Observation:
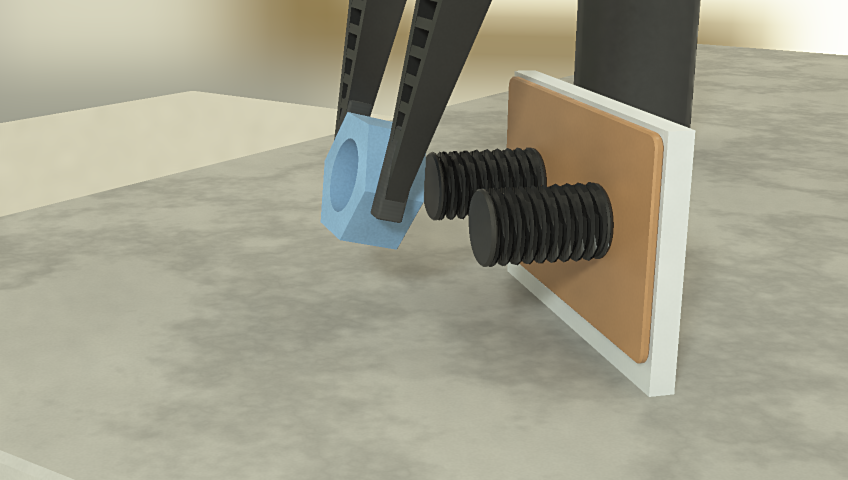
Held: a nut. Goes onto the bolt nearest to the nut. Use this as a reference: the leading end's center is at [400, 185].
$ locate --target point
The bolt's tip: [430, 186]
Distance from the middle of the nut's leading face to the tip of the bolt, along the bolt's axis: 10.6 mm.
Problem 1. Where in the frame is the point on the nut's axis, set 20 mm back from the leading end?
[344, 175]
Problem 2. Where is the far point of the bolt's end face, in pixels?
[422, 186]
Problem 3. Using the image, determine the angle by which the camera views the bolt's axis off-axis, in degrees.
75°
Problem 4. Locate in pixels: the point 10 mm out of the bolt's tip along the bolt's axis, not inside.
[401, 187]
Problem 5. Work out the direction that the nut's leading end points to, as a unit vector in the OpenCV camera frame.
[0.90, 0.16, 0.41]
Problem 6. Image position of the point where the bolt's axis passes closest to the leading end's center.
[399, 188]
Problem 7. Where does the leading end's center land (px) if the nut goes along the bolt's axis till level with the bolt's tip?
[430, 184]
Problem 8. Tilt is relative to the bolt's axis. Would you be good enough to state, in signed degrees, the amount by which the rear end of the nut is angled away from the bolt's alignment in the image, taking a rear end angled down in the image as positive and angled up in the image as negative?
-13°
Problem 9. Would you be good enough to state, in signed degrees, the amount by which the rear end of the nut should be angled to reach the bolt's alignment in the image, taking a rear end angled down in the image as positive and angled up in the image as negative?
+13°
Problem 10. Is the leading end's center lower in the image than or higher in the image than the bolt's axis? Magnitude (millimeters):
higher, 0.7 mm
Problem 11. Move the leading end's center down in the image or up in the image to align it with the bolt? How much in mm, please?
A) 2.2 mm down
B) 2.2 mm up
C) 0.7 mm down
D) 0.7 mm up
C
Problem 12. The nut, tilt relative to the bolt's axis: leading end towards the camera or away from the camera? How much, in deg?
away, 9°
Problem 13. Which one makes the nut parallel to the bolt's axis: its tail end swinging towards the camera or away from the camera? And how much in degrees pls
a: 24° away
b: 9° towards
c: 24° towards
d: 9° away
d
